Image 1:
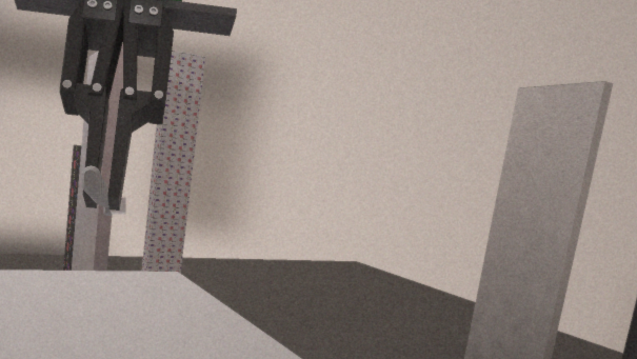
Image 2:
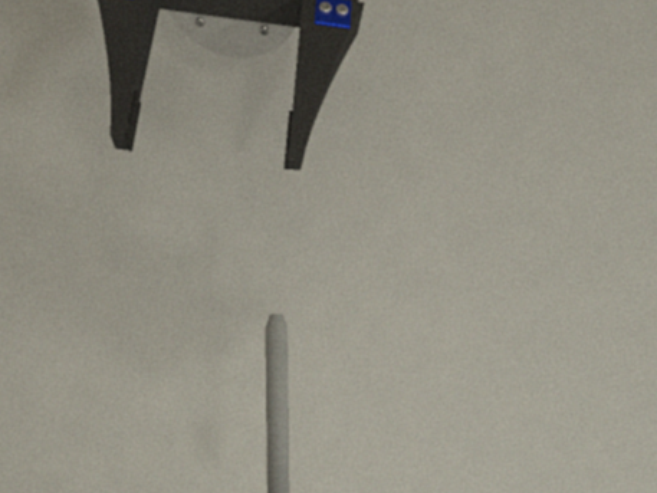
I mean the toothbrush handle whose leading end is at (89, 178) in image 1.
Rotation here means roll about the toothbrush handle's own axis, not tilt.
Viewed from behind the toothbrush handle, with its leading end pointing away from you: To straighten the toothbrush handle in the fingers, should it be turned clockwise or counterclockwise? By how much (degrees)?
4.1° counterclockwise
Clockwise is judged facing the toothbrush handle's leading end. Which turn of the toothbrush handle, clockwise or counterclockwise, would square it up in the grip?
clockwise
